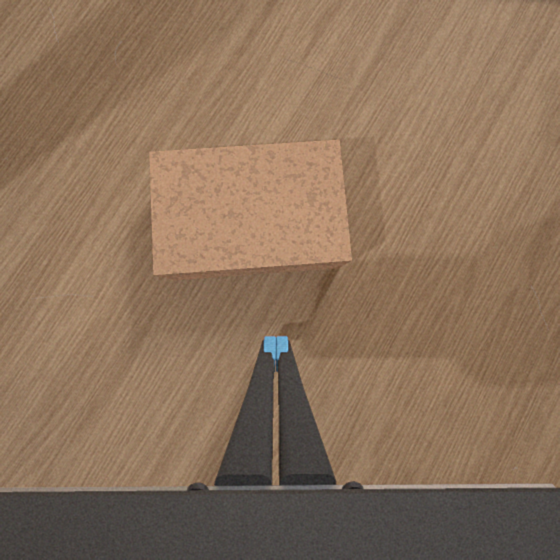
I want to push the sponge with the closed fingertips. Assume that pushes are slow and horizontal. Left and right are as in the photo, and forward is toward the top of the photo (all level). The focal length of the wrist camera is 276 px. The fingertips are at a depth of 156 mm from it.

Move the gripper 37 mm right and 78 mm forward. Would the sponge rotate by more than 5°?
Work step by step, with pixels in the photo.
The push goes from (275, 342) to (337, 209).
In the photo, it goes mostly up.
The center of mass is at (251, 214).
The push's line passes right of the center of mass.
Pushing up, right of the center of mass, turns it counterclockwise.
Answer: Yes
